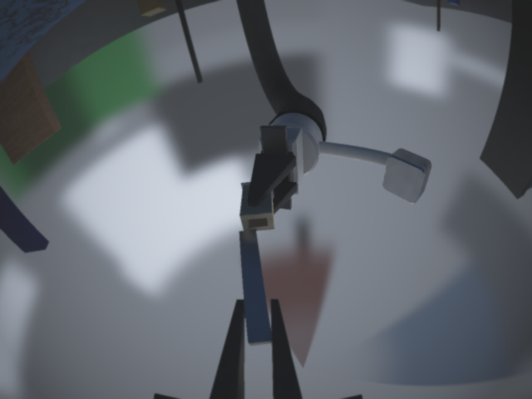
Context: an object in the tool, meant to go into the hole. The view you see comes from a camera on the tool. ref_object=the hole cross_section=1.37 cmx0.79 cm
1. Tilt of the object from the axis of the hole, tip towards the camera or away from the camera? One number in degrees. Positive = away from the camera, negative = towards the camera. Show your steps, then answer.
Tip at x=248, y=232
50 mm back along its center line: x=254, y=295
If it were straight, that would be at x=245, y=296
The difference has a component of 0.9 px towards the camera
At about 0.77 px/mm, that's 0.9 / 0.77 = 1.2 mm
Its rear end leans asin(1.2 / 50) = 1° that way, so its tip points away from the camera
So: +1
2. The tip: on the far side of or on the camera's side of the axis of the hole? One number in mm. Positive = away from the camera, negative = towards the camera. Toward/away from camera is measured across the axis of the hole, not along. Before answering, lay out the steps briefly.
Tip at x=248, y=232, hole at x=257, y=222
Gap along the axis ≈ 0.8 mm
Pushed straight in, it lands at x=248, y=231
Its miss has a component of 8.9 px away from the camera
Scale that way ≈ 1.0 px/mm
Offset = 8.9 / 1.0 = 8.9 mm
So: +8.9
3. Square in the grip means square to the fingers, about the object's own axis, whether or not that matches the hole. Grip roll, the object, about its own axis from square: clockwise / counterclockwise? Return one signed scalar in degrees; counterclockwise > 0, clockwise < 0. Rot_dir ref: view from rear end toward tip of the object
+4
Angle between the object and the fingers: 7°
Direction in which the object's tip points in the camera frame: [-0.13, -0.60, 0.79]
